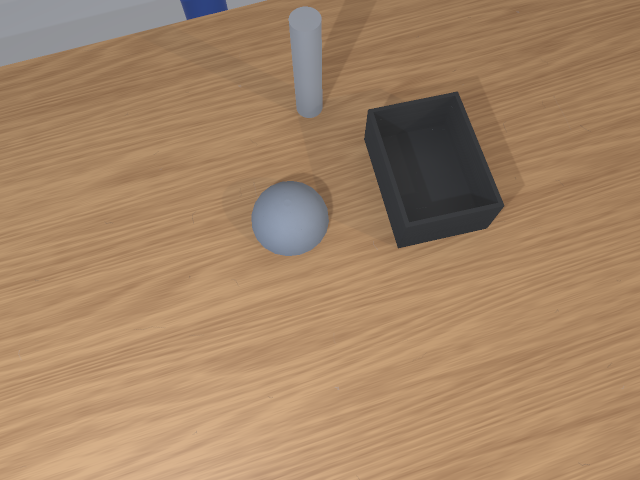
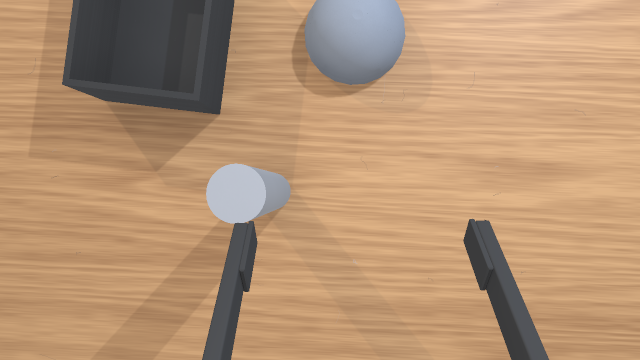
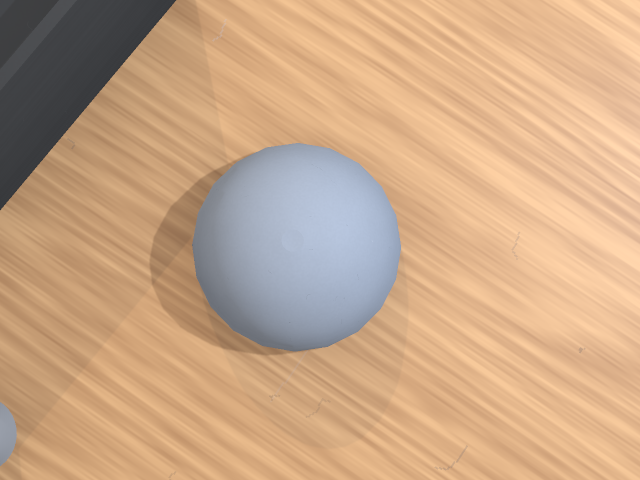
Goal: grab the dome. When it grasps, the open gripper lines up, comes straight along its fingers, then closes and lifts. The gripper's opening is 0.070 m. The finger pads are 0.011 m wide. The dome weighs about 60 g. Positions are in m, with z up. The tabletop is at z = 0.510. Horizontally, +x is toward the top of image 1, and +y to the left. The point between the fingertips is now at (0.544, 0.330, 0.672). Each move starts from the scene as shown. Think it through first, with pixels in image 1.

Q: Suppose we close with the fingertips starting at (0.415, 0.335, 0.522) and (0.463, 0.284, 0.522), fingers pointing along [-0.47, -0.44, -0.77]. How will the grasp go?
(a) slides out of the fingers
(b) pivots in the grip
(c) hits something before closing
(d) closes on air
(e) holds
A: Open fingertips: (245, 222) and (301, 175)
Their height above the table: 0.012 m
Way in: clear.
The fingers overlap it by 0.013 m from their tips.
They meet a corner or a slope.
That's too steep for friction to hold.
Answer: a

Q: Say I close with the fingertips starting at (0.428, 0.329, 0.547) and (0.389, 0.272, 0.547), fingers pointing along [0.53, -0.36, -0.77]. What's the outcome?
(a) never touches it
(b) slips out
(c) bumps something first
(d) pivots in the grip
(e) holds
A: Open fingertips: (247, 197) and (313, 239)
Their height above the table: 0.037 m
Way in: clear.
Between the pads: nothing. They close 0.002 m short of it.
Answer: a
